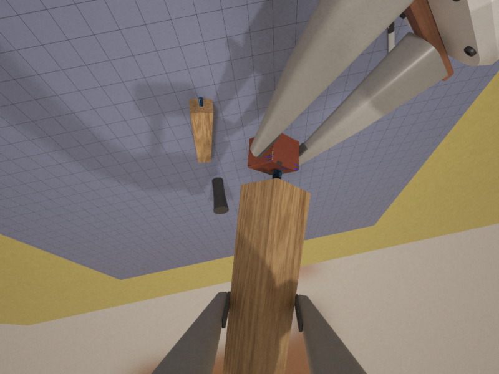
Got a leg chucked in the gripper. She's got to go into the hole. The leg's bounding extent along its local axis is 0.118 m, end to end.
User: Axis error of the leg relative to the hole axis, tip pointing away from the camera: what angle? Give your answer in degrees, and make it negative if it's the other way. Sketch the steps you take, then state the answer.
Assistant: If it were straight, the leg would be seen about 74° from end-on
It's seen about 69° from end-on
Its back end leans 74 - 69 = 5° toward the camera, so its tip points away from the camera
So: 5
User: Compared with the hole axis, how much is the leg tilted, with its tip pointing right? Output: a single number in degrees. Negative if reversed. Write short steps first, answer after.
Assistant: Tip at [277, 170]
50 mm back along its center line: [267, 253]
If it were straight, that would be at [273, 254]
The difference has a component of 6.1 px left
At about 1.76 px/mm, that's 6.1 / 1.76 = 3.5 mm
Its back end leans asin(3.5 / 50) = 4° that way, so its tip points right
So: 4
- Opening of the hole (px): [276, 170]
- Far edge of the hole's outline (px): [276, 172]
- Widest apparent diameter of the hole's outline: 11 px
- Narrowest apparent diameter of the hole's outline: 3 px
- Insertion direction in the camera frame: [0.07, -0.97, 0.22]
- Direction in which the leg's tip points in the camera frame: [0.14, -0.95, 0.28]
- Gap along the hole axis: 1.6 mm
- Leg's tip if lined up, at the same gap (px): [276, 173]
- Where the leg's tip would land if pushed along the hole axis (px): [277, 168]
